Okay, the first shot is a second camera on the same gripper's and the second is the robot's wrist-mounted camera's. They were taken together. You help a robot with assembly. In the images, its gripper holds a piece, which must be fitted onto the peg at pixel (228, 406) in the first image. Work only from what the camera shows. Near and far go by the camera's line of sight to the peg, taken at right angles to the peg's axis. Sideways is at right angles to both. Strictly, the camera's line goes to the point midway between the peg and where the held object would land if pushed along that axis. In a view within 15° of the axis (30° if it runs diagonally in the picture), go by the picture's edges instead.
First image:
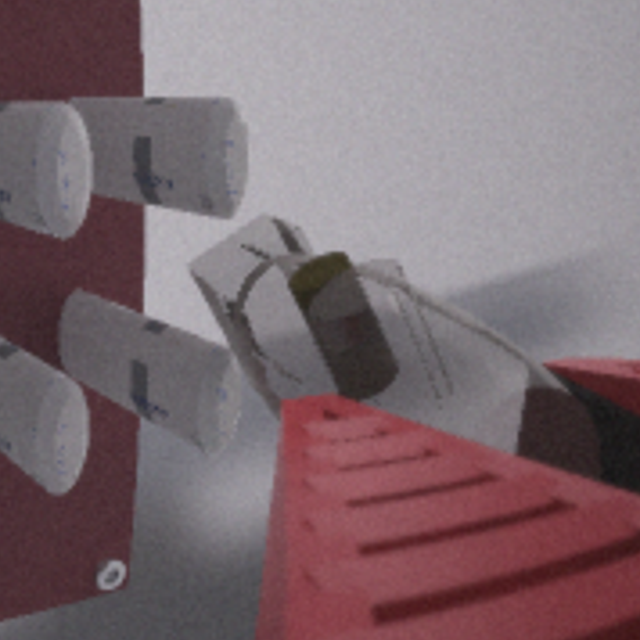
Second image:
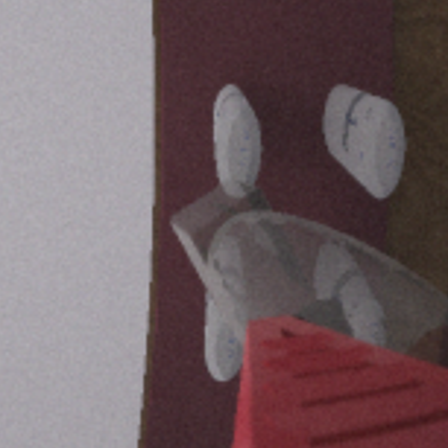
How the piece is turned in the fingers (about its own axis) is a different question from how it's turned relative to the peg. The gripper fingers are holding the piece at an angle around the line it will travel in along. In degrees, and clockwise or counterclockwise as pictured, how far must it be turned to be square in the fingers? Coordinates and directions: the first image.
30 degrees, clockwise
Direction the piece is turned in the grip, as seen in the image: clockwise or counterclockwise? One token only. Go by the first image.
counterclockwise
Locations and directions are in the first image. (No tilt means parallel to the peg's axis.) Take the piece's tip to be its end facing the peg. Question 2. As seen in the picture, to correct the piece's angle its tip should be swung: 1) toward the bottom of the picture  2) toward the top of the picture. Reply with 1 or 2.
1
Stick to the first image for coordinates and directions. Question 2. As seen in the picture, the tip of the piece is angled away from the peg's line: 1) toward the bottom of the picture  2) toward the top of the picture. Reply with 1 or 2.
2
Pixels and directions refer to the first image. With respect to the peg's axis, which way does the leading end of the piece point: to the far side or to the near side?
Far side
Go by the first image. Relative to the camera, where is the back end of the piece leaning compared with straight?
Toward the camera
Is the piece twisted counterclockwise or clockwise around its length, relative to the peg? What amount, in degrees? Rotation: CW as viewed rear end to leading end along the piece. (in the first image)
30 deg counterclockwise
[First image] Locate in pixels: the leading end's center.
(261, 303)
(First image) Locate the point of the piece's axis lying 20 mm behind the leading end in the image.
(326, 350)
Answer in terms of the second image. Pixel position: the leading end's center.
(229, 250)
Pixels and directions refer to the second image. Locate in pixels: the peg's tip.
(238, 151)
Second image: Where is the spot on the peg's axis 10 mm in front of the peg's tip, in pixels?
(241, 162)
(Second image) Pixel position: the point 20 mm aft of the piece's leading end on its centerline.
(282, 289)
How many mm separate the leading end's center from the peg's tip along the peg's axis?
4.4 mm
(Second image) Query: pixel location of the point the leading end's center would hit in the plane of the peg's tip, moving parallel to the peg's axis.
(229, 242)
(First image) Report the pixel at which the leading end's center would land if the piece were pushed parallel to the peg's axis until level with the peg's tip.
(239, 297)
